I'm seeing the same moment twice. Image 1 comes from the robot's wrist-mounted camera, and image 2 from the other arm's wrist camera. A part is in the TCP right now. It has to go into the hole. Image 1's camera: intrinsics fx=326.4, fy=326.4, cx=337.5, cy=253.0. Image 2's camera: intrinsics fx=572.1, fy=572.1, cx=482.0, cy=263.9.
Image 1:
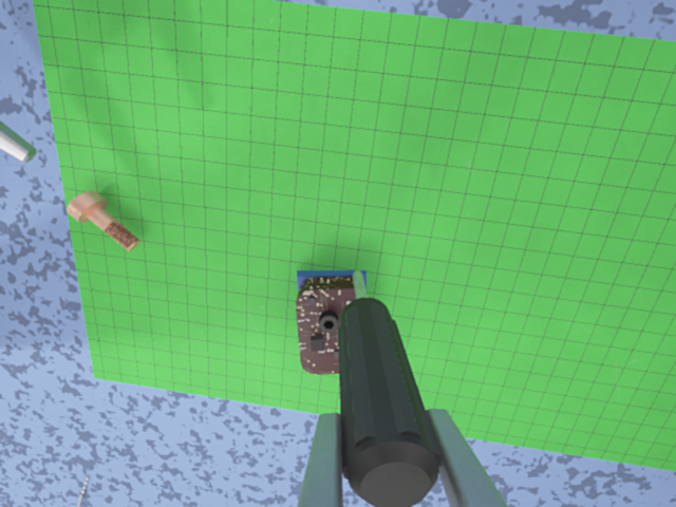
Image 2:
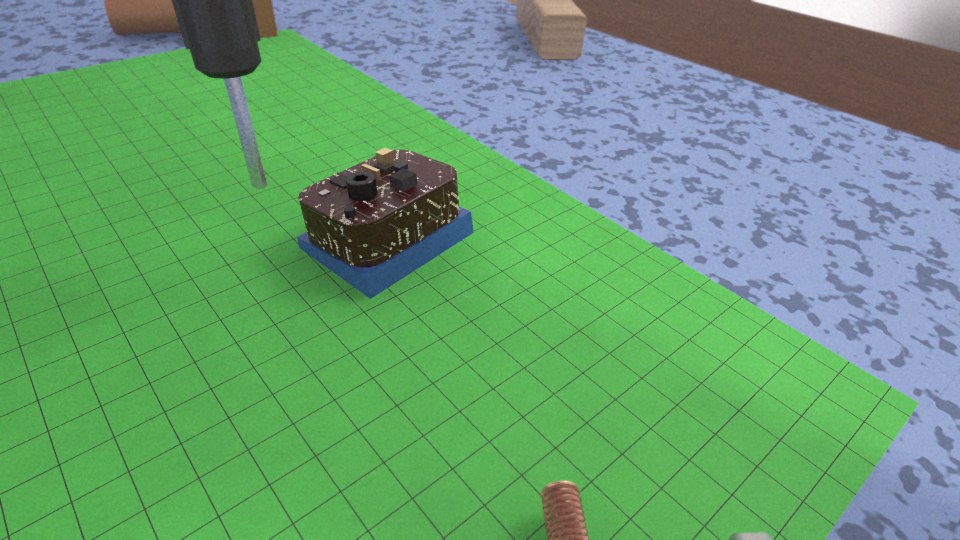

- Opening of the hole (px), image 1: (328, 325)
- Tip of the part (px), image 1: (357, 274)
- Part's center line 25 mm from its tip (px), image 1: (360, 294)
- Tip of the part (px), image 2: (260, 186)
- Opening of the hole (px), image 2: (360, 177)
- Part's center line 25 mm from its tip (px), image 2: (245, 128)
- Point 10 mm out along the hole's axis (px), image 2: (356, 156)
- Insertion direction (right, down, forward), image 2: [0.03, 0.81, 0.58]
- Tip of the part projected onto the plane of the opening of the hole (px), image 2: (263, 197)
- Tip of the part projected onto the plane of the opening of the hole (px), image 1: (356, 271)
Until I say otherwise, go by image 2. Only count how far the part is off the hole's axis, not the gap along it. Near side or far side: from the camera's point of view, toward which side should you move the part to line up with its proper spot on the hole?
Far side
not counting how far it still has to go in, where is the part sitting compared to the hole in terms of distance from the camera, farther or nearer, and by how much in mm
nearer, 1.9 mm
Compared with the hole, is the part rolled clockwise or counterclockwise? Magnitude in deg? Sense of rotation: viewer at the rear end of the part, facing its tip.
Can't tell exactly from this view: probably between 17.0 degrees clockwise and 11.0 degrees counterclockwise. A closer look or another angle would help.
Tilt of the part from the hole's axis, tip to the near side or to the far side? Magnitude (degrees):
1.1 degrees to the near side
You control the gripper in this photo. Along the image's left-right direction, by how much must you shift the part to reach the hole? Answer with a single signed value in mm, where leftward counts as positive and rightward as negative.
-41.2 mm
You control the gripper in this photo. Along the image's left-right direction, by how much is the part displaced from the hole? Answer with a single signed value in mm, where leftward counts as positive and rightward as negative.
+41.2 mm
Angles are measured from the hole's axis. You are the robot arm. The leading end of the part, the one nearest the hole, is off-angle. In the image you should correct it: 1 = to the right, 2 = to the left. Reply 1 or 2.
1
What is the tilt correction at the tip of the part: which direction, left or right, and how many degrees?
Right, 1.8°
